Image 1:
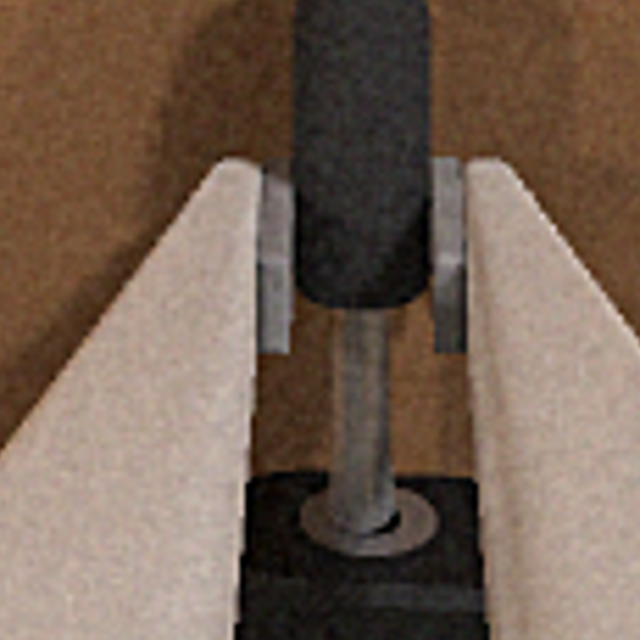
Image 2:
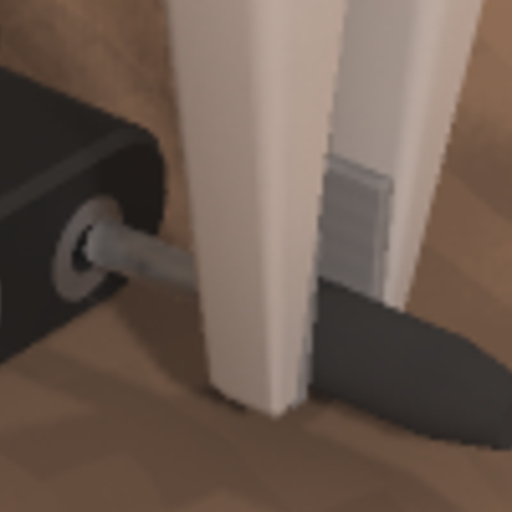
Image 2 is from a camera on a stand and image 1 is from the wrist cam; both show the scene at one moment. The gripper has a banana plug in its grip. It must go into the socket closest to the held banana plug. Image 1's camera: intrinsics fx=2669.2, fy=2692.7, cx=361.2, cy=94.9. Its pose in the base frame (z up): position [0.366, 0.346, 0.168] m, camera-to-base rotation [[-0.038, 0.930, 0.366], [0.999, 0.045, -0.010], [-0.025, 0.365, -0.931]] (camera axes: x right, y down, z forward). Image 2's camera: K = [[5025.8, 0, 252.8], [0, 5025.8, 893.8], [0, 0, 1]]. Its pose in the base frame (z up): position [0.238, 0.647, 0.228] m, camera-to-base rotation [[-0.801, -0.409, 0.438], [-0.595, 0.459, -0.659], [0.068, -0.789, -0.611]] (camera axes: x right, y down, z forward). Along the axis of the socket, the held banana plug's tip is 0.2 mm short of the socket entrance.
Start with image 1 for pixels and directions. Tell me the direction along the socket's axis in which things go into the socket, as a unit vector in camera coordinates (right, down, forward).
[-0.04, 0.93, 0.37]
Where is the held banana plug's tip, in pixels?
(361, 523)
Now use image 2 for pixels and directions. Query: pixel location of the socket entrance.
(87, 248)
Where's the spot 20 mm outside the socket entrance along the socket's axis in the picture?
(275, 332)
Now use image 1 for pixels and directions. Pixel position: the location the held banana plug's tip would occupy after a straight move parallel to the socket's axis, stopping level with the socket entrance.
(361, 526)
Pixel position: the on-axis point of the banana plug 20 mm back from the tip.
(361, 254)
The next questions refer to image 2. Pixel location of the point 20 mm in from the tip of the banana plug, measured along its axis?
(286, 319)
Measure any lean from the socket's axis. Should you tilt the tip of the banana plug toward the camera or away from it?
away
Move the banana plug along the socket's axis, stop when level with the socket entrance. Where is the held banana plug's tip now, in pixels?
(91, 236)
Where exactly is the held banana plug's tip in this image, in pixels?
(93, 237)
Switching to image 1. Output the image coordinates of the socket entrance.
(368, 519)
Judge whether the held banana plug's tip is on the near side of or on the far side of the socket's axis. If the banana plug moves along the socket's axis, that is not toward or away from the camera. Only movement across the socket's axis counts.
near side
